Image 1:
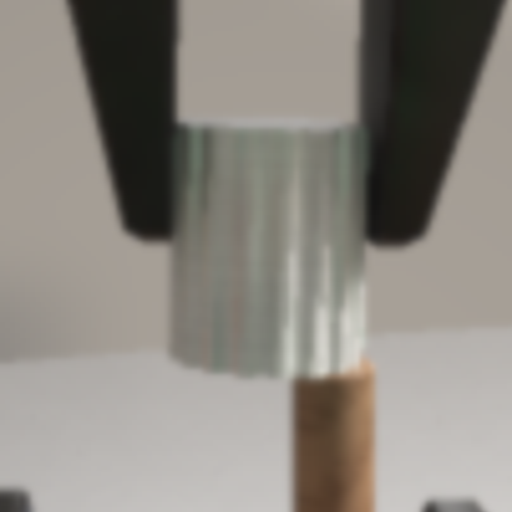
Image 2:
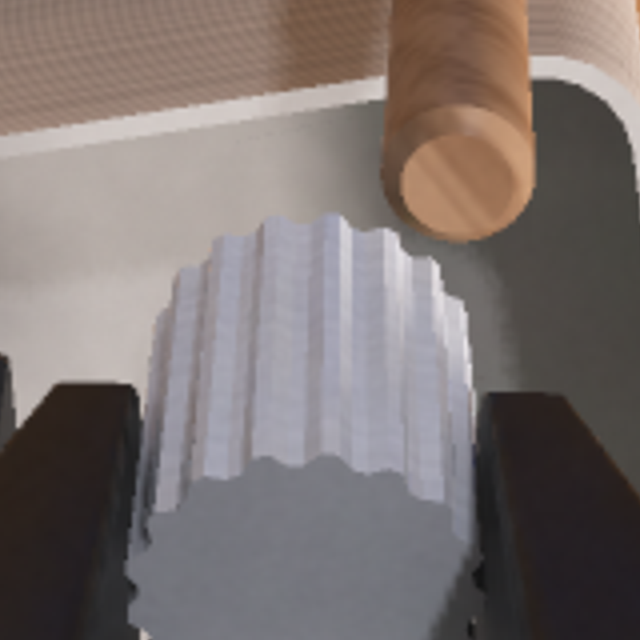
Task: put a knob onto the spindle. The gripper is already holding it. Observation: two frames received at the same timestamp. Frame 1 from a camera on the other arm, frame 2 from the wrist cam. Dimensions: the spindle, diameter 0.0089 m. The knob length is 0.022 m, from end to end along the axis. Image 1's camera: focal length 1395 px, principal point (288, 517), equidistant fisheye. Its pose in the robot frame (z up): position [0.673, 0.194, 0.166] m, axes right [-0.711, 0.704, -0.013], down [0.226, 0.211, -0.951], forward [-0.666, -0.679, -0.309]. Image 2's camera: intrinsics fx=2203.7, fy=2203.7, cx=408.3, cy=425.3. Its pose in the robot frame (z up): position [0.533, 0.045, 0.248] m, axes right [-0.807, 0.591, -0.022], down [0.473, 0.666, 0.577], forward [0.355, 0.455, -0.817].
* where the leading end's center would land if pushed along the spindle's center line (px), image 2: (314, 325)
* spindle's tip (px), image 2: (457, 185)
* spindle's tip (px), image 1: (333, 357)
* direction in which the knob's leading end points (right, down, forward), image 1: [-0.03, 0.94, 0.33]
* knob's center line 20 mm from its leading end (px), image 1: (271, 147)

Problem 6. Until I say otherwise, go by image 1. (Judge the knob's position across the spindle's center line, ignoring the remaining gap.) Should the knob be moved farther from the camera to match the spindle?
Yes

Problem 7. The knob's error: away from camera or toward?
Toward the camera.
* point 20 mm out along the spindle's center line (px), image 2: (456, 379)
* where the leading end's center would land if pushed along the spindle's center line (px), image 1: (264, 380)
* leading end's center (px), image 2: (312, 347)

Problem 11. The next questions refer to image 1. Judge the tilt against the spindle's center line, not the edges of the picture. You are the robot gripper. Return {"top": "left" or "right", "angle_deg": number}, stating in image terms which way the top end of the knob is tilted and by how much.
{"top": "right", "angle_deg": 3}

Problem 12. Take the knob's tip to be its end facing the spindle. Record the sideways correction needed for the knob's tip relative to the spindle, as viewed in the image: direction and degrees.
Right, 3°
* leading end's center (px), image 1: (264, 356)
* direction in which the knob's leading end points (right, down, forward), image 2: [-0.02, -0.60, 0.80]
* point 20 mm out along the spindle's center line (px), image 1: (331, 164)
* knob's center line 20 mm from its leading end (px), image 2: (307, 568)
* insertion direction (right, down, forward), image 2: [0.02, -0.58, 0.82]
